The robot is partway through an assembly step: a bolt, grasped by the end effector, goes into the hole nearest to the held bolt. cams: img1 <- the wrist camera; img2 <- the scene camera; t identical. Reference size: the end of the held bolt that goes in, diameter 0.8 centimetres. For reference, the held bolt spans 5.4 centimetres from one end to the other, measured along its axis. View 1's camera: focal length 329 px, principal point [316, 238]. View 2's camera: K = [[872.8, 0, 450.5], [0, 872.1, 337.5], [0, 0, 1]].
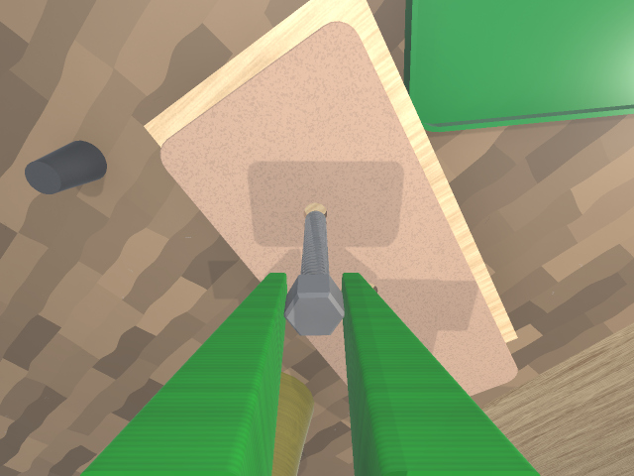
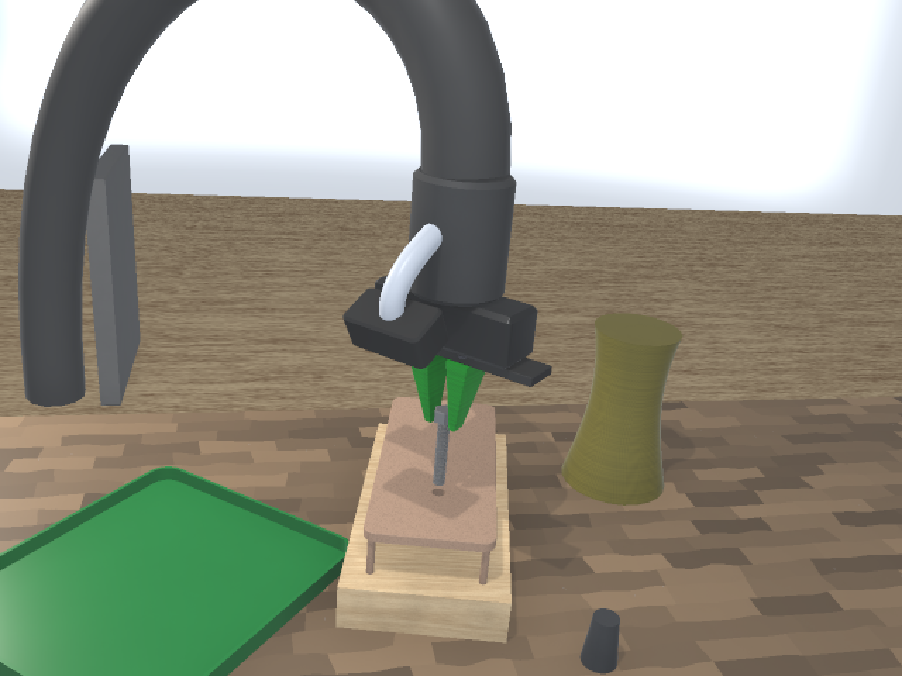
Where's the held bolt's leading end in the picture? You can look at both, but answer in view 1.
[315, 220]

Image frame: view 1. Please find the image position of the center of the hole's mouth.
[315, 213]

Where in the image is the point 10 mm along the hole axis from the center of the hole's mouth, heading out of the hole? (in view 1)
[315, 224]

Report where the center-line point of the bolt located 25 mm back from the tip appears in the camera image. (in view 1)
[315, 253]

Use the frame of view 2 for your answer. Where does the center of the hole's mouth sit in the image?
[438, 492]

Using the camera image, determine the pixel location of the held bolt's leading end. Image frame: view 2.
[438, 483]

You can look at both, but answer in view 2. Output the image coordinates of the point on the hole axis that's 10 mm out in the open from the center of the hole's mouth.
[439, 479]

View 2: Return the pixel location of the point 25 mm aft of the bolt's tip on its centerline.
[441, 449]

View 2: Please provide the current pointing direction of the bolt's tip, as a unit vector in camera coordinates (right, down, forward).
[-0.08, 0.92, 0.38]

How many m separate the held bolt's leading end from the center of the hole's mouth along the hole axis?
0.007 m

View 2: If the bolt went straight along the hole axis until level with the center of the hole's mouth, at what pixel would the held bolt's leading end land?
[438, 492]

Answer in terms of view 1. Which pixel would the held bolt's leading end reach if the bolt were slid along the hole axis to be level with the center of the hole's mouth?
[315, 212]
